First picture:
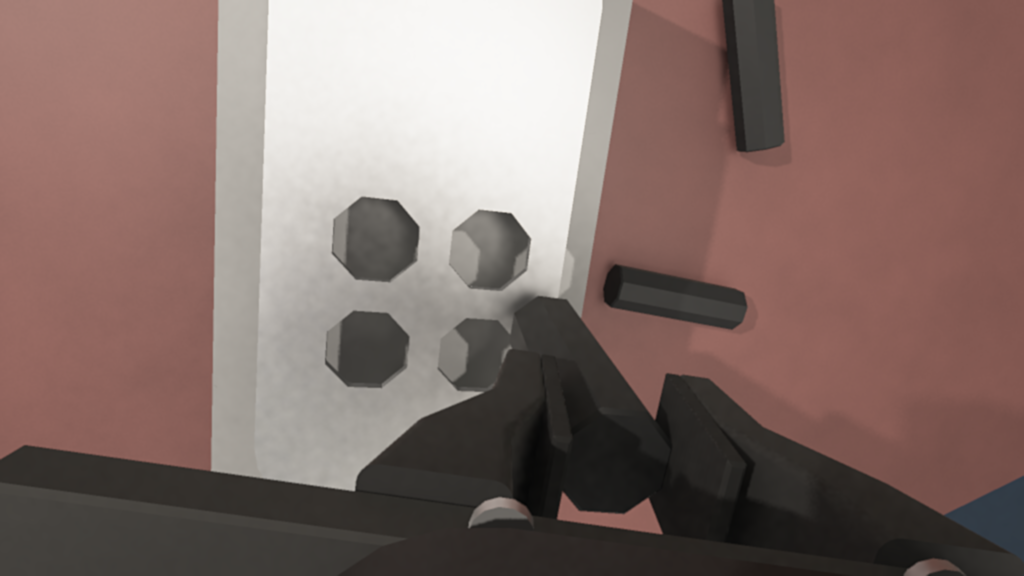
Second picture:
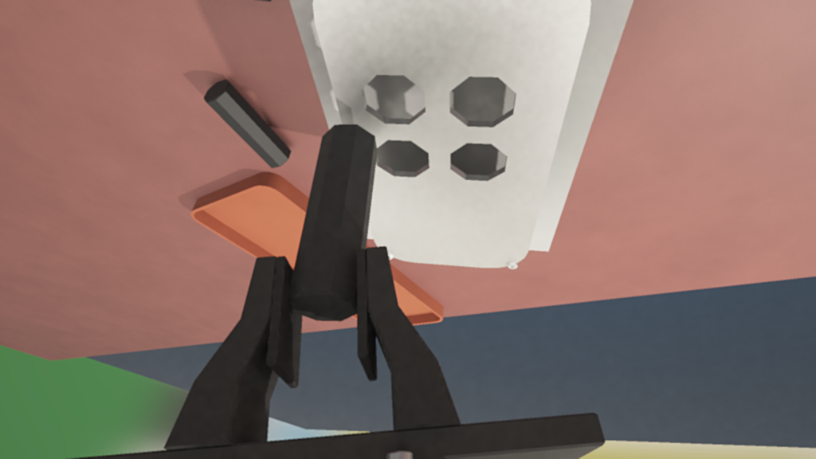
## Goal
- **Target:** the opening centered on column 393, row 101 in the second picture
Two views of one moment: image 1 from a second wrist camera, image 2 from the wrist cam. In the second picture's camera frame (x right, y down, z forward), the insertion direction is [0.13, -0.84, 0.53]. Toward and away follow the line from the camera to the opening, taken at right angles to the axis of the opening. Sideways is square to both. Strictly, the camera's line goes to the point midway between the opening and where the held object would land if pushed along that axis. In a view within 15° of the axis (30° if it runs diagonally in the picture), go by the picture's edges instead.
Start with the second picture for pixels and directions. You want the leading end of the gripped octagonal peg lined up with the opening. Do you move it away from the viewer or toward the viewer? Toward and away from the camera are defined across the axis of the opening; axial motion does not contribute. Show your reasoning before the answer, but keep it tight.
The second picture: tip at (350, 142), opening at (393, 101)
The first picture: tip at (545, 330), opening at (477, 355)
Let g be the gap along the axis, d the offset away from the second picture's camera, and s the offset to the right in the second picture
s ≈ -10.1 mm
In the second picture it looks 15.9 mm out along the axis: 0.68 g + 0.73 d + 0.04 s = 15.9
In the first picture it looks 0.7 mm out along the axis: 0.38 g - 0.64 d - 0.66 s = 0.7
Solving: g = 8.5 mm, d = 14.4 mm
=> toward
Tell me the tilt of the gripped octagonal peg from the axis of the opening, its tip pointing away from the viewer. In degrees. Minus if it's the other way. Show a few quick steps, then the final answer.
If it were straight, the gripped octagonal peg would be seen about 49° from end-on
It's seen about 46° from end-on
Its back end leans 49 - 46 = 3° toward the viewer, so its tip points away from the viewer
=> 3
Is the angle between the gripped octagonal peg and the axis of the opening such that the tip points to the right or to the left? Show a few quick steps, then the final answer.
Tip at (350, 142)
50 mm back along its center line: (328, 279)
If it were straight, that would be at (313, 280)
The difference has a component of 14.2 px to the right
At about 3.83 px/mm, that's 14.2 / 3.83 = 3.7 mm
Its back end leans asin(3.7 / 50) = 4° that way, so its tip points to the left
=> left
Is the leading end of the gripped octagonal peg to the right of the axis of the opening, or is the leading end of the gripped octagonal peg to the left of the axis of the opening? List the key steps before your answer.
Tip at (350, 142), opening at (393, 101)
Gap along the axis ≈ 8.4 mm
Pushed straight in, it lands at (355, 124)
Its miss has a component of 31.8 px to the left
Scale that way ≈ 3.14 px/mm
Offset = 31.8 / 3.14 = 10.1 mm
=> left
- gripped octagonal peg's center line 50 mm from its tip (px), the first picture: (599, 435)
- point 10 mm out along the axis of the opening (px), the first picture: (483, 370)
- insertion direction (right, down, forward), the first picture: [-0.20, -0.24, 0.95]
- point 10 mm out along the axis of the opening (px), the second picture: (388, 124)
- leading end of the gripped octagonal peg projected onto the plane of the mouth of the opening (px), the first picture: (537, 319)
